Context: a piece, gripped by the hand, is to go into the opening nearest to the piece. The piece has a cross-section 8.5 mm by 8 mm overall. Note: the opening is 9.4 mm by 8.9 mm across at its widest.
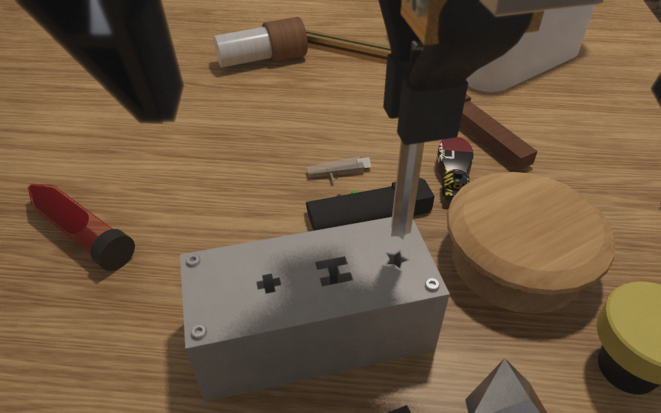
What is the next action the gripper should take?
It's lined up and straight, so guide it straight in.
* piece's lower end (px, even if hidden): (399, 232)
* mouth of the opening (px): (396, 259)
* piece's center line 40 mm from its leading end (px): (409, 156)
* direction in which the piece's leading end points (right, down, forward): [0.00, 0.71, 0.70]
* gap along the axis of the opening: 16.5 mm
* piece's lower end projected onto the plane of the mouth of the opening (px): (396, 259)
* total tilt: 0 degrees
